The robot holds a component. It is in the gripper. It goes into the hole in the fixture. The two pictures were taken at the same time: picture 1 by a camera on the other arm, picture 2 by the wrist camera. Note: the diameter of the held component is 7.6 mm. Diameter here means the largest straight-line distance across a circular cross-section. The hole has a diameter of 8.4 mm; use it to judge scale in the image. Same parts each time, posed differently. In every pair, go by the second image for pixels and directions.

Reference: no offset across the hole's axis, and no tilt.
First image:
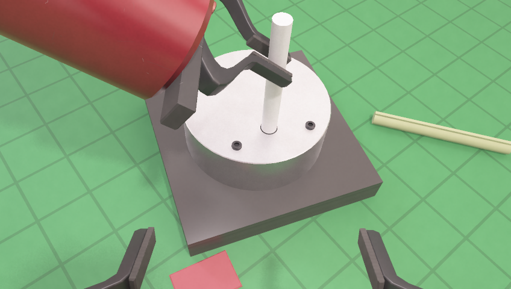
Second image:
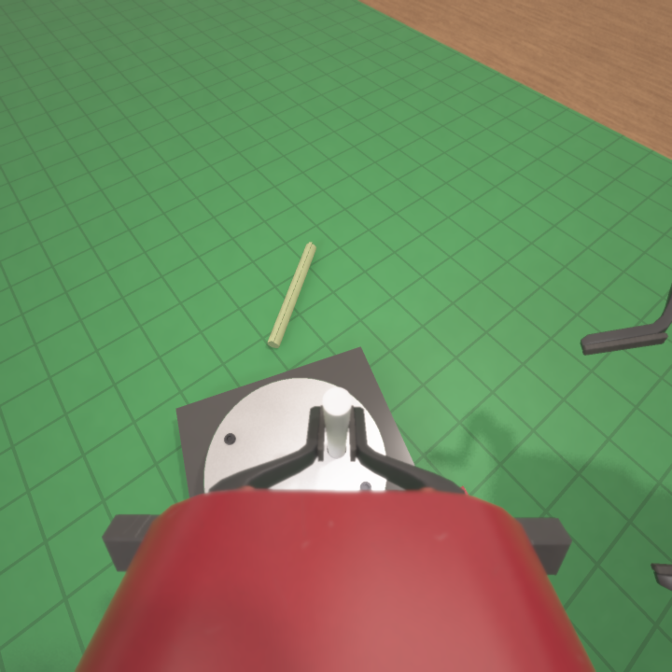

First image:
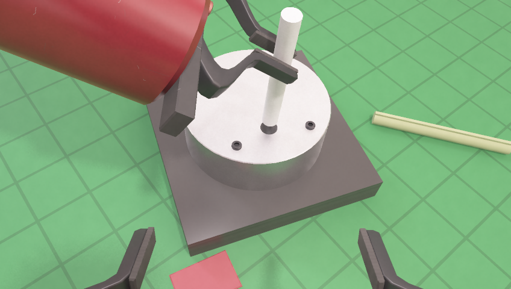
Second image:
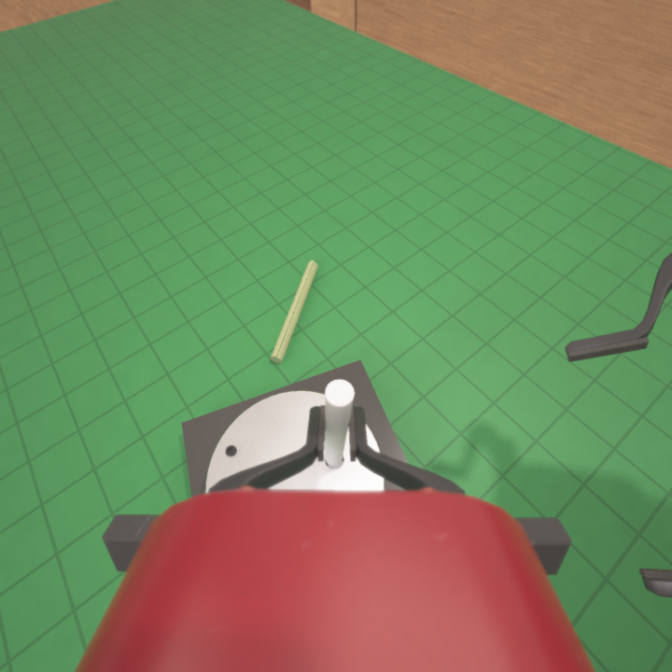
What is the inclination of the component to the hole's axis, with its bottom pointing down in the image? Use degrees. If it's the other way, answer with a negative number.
+2
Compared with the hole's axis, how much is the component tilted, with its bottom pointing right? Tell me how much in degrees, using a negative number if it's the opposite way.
-4
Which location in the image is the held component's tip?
[333, 456]
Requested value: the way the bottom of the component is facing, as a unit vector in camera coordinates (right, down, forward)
[-0.03, 0.55, 0.83]

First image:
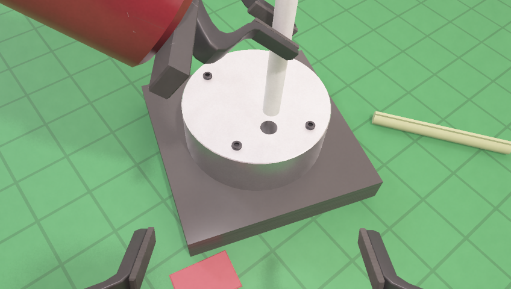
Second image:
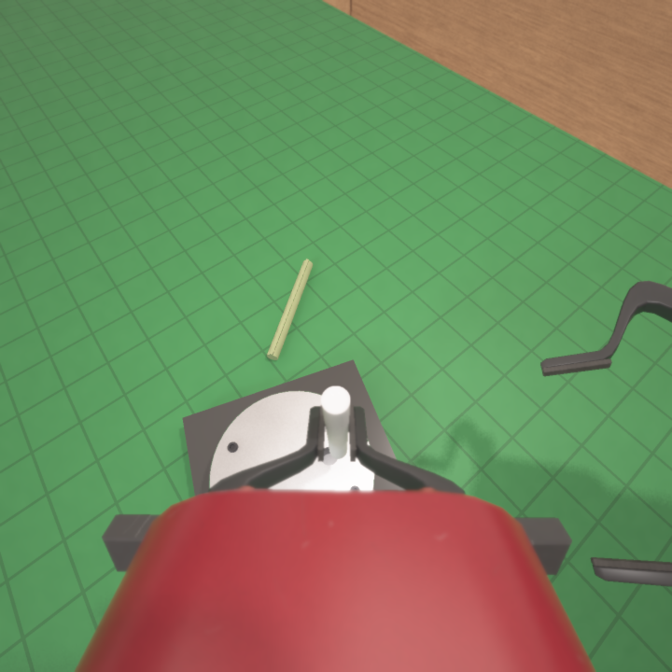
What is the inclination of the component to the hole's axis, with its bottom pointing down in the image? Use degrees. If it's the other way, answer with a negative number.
+1
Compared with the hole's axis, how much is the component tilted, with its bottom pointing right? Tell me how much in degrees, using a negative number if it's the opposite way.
+1
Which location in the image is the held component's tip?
[338, 449]
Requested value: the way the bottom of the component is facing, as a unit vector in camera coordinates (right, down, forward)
[0.02, 0.49, 0.87]
